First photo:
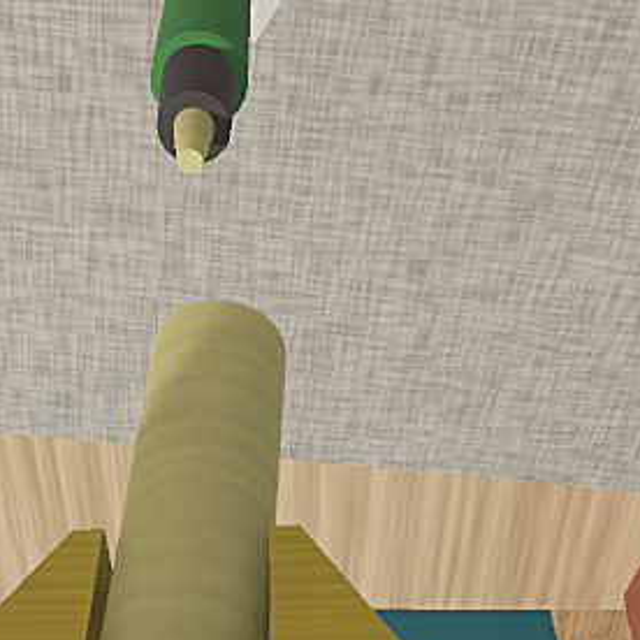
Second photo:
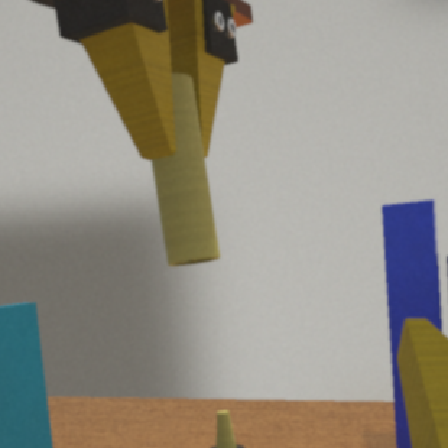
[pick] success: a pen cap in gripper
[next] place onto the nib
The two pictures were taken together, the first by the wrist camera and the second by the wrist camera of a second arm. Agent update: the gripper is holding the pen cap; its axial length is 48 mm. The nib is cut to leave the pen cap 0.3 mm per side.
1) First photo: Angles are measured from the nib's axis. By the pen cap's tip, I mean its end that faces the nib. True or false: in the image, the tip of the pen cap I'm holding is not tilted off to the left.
True
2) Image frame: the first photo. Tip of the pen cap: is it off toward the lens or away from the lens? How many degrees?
Toward the lens, 6°
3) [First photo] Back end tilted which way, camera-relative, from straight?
Away from the camera.
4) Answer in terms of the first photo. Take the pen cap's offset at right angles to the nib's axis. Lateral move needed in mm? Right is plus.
-5 mm
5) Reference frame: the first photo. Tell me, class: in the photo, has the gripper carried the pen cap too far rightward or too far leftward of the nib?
It has carried it too far rightward.
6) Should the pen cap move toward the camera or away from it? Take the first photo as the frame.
toward
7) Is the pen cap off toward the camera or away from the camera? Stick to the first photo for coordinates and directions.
away from the camera
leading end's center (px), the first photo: [220, 351]
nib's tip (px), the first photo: [190, 161]
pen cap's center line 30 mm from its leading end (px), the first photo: [193, 568]
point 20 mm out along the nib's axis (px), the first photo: [181, 236]
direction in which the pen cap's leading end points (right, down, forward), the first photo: [0.06, -0.76, 0.65]
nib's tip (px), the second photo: [223, 412]
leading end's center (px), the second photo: [194, 262]
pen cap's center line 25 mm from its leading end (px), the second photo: [179, 168]
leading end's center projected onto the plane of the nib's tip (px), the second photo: [208, 416]
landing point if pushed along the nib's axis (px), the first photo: [230, 173]
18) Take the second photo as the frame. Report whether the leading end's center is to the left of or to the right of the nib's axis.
left
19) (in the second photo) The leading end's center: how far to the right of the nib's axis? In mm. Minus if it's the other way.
-4
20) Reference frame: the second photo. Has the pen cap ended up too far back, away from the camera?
No
